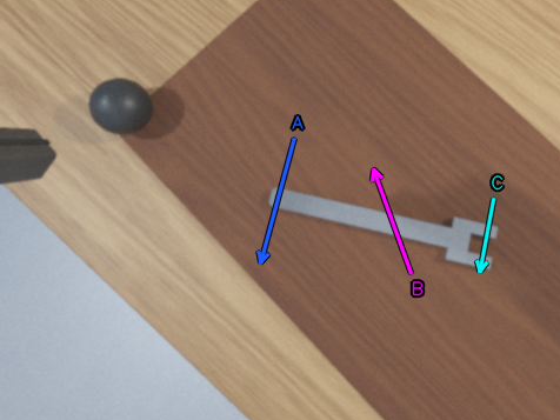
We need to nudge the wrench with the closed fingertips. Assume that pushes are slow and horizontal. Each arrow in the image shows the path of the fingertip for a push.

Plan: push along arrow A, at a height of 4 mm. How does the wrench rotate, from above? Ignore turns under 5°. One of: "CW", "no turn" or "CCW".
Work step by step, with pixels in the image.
The push goes from (294, 139) to (260, 262).
In the image, it goes mostly down.
The center of mass is at (391, 224).
The push's line passes left of the center of mass.
Pushing down, left of the center of mass, turns it counterclockwise.
Answer: CCW
